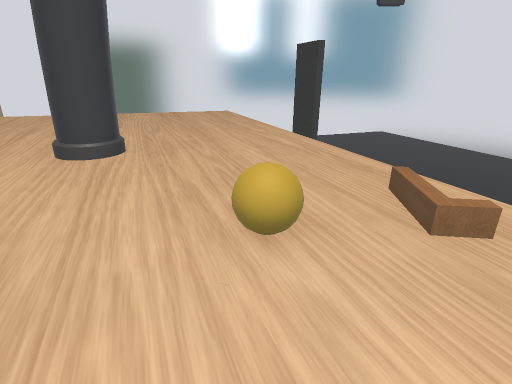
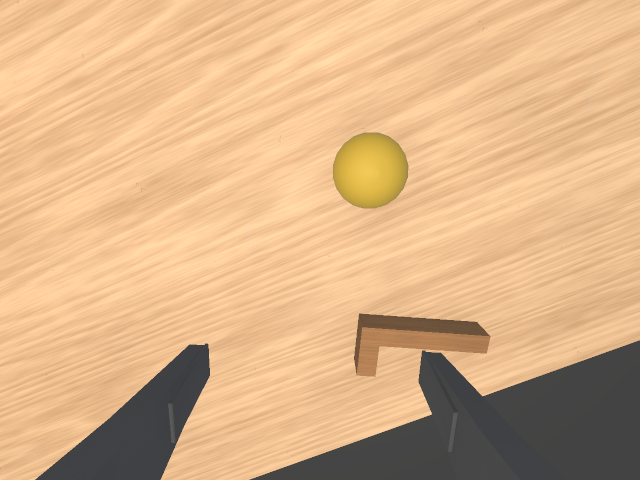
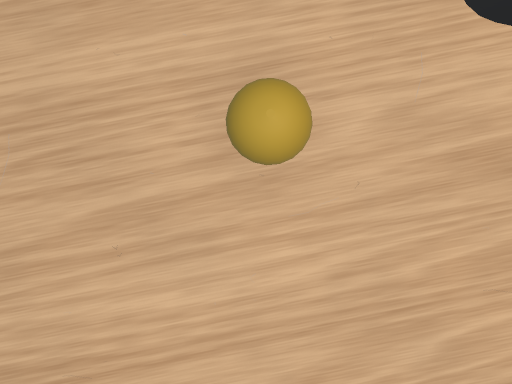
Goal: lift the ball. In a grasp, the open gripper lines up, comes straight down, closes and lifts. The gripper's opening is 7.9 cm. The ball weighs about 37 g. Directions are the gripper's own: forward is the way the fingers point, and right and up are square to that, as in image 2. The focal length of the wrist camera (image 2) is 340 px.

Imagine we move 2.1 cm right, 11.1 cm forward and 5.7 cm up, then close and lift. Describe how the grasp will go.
It's held firmly, and lifts cleanly.
